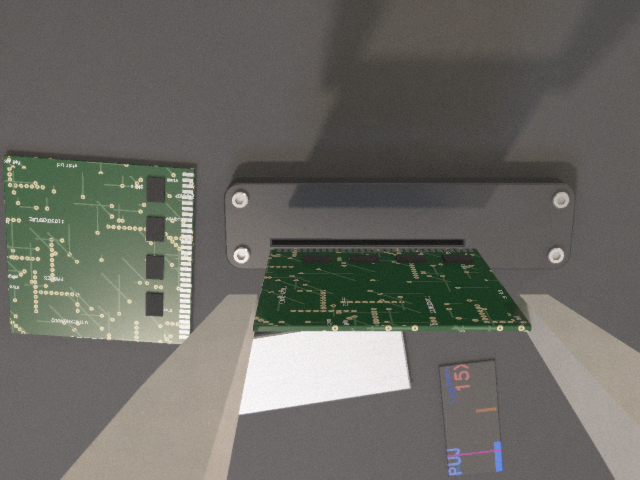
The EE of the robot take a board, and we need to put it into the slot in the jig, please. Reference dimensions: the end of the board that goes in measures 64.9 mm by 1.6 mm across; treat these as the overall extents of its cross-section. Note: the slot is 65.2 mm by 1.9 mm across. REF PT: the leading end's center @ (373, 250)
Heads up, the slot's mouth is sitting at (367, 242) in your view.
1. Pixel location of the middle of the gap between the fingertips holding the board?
(387, 303)

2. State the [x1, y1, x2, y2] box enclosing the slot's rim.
[274, 239, 461, 245]

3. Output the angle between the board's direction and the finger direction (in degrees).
0°

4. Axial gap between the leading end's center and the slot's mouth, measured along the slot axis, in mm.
17 mm

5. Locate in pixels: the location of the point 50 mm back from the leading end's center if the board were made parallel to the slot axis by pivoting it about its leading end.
(386, 308)

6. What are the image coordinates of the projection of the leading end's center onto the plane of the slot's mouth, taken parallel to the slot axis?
(369, 235)

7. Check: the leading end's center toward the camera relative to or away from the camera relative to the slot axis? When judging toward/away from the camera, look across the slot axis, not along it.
Toward

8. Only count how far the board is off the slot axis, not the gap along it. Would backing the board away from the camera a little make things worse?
No

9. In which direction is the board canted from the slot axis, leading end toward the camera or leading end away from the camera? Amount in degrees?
Away, 1°

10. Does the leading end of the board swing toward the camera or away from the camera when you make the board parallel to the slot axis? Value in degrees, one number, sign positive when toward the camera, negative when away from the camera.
1

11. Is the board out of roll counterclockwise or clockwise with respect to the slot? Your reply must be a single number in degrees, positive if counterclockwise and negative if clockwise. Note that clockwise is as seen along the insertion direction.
0

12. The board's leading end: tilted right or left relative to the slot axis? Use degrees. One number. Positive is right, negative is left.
0

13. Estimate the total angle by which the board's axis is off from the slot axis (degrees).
1°
